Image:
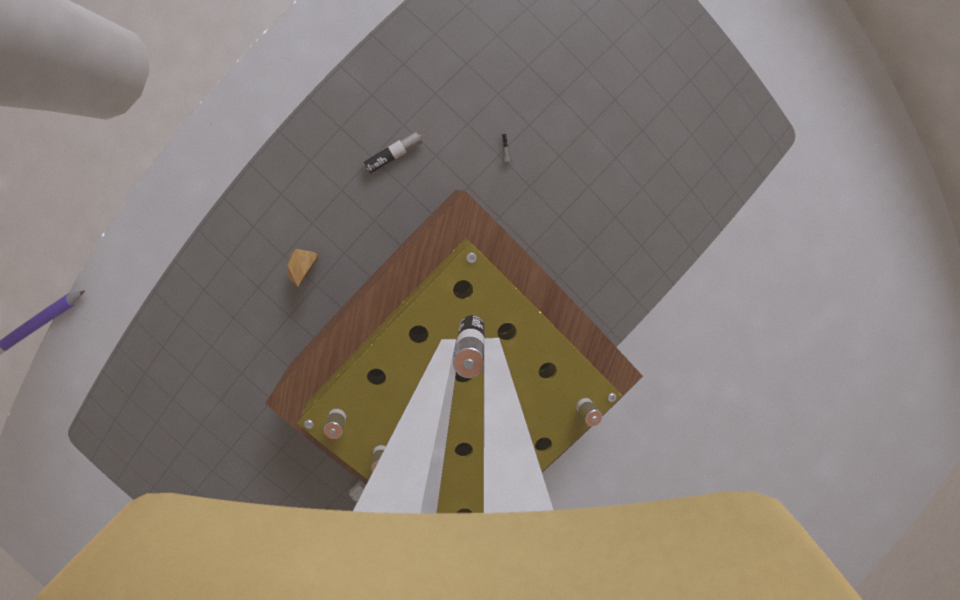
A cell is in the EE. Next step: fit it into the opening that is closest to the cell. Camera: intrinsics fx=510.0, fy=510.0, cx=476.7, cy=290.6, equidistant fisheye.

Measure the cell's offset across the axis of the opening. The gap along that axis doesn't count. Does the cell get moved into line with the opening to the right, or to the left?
right
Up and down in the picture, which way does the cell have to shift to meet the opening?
Up
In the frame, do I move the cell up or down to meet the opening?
up
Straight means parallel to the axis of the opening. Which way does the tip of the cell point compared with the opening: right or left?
Right
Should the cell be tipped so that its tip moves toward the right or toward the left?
Its tip should move toward the left.
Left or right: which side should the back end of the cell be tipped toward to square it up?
Right
